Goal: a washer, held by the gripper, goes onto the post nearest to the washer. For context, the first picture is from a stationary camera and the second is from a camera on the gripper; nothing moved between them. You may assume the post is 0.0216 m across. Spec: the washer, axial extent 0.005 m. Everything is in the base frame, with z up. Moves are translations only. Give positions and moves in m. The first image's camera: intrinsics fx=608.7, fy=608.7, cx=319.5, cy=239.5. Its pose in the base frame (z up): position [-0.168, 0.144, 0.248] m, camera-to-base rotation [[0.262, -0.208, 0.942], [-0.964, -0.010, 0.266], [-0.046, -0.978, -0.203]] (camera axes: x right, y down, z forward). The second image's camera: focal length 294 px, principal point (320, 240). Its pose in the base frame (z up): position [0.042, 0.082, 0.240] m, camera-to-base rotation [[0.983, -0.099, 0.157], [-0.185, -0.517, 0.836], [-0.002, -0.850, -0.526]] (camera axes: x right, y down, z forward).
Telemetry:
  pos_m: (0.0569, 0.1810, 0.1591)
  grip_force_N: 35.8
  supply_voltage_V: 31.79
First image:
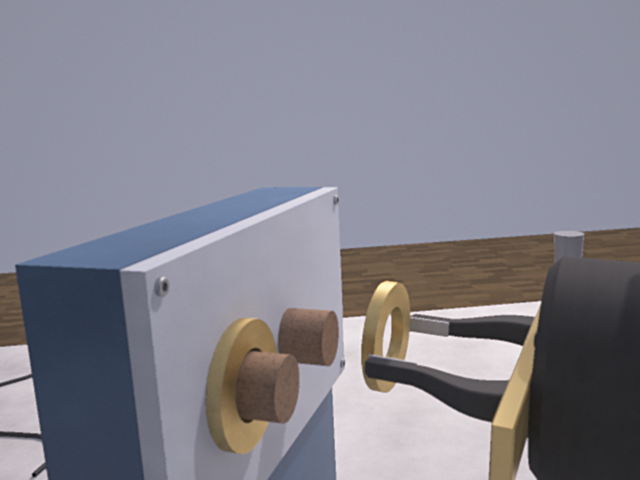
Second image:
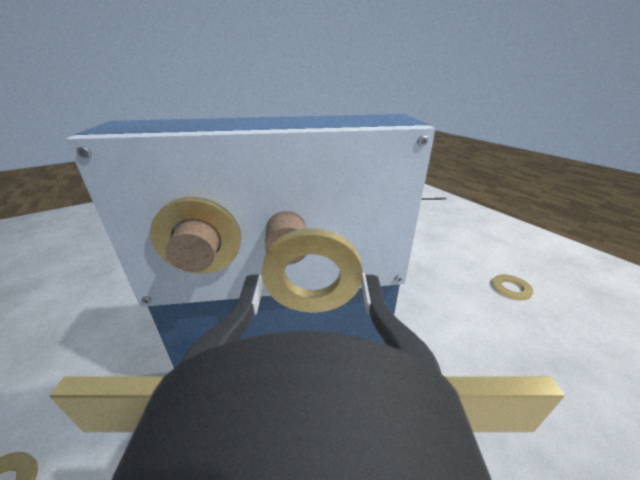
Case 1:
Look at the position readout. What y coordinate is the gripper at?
0.1810 m

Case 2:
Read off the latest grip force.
35.8 N
